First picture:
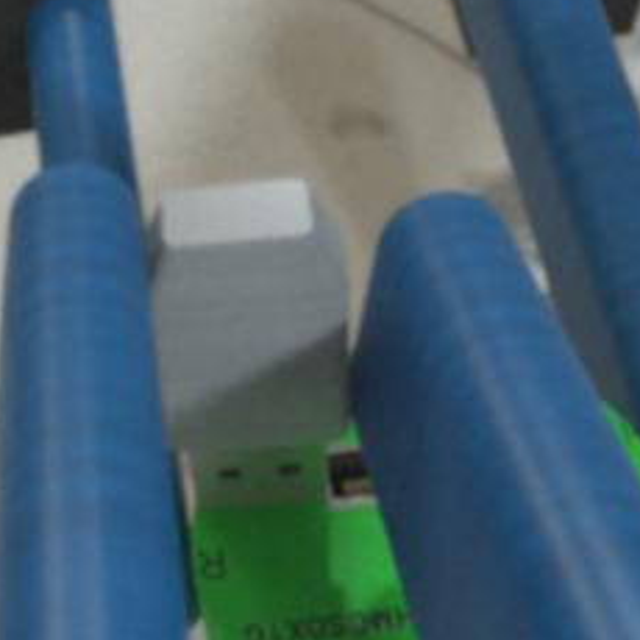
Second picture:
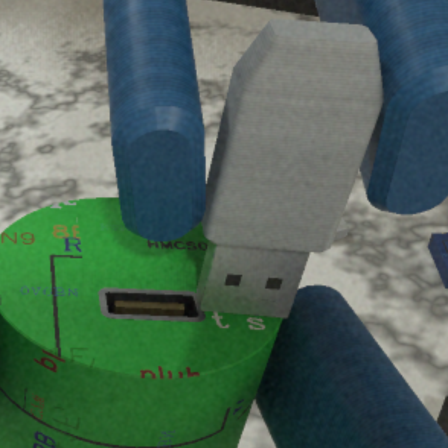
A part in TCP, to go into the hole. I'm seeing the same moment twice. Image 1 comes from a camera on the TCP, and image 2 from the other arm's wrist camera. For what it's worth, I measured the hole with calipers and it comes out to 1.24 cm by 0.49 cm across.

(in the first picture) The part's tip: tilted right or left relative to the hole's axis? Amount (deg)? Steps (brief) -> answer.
Tip at x=260, y=483
30 mm back along its center line: x=241, y=280
If it were straight, that would be at x=240, y=276
The difference has a component of 1.7 px right
At about 12.97 px/mm, that's 1.7 / 12.97 = 0.1 mm
Its tail end leans asin(0.1 / 30) = 0° that way
So: 0°
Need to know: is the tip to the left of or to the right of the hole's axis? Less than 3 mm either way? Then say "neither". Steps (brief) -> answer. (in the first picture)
Tip at x=260, y=483, hole at x=395, y=468
Gap along the axis ≈ 0.5 mm
Pushed straight in, it lands at x=261, y=486
Its miss has a component of 134.6 px left
Scale that way ≈ 11.06 px/mm
Offset = 134.6 / 11.06 = 12.2 mm
So: Left
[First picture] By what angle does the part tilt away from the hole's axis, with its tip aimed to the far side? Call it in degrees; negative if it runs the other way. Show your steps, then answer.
If it were straight, the part would be seen about 32° from end-on
It's seen about 31° from end-on
Its tail end leans 32 - 31 = 1° to the near side, so its tip points to the far side
So: 1
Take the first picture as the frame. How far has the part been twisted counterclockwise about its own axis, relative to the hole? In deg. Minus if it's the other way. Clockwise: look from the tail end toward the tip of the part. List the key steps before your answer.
Across its tip, its midline runs from x=195, y=487 to x=326, y=479
Matched to the hole, that would run from x=196, y=492 to x=326, y=474
So it's rolled about 5° clockwise
So: -5
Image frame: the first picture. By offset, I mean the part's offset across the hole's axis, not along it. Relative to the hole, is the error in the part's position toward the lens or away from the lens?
Toward the lens
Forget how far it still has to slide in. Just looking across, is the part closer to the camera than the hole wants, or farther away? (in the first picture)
closer
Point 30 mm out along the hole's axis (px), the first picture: x=399, y=256
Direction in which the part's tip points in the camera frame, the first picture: [0.17, 0.65, 0.75]
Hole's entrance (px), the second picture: x=151, y=304
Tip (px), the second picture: x=241, y=305
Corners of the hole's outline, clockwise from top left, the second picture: x=104, y=292, x=193, y=295, x=199, y=317, x=108, y=314
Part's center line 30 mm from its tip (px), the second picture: x=301, y=100
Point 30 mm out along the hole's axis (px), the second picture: x=195, y=101
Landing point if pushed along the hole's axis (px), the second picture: x=240, y=308
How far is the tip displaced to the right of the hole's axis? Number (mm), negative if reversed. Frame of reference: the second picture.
11.7
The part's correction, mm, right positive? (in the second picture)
-11.7 mm
